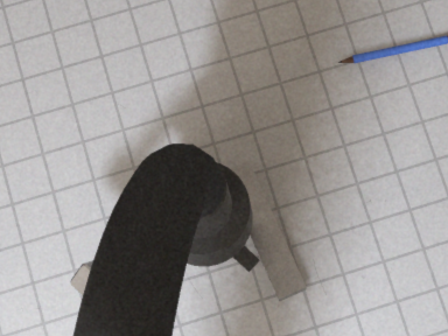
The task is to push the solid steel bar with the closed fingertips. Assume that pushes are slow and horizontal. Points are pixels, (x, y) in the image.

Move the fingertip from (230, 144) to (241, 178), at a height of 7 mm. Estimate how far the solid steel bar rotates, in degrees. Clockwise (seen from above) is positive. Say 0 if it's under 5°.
0
